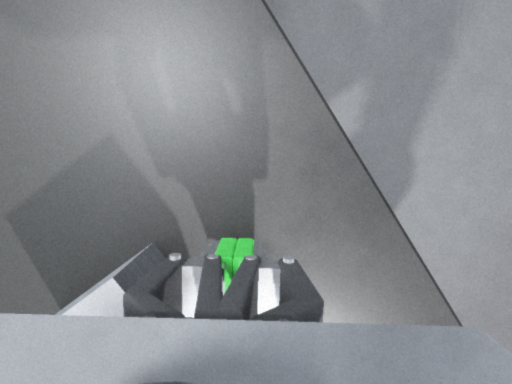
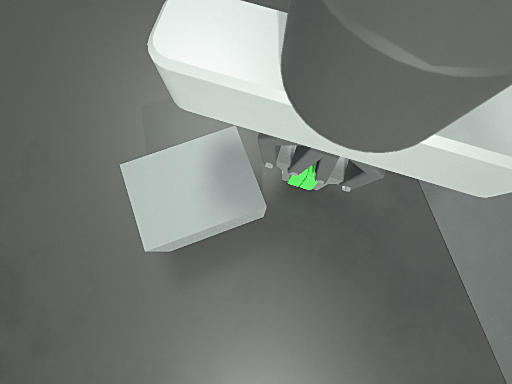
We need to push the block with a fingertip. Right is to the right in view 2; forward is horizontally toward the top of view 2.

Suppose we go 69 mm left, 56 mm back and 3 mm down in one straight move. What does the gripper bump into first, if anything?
The block
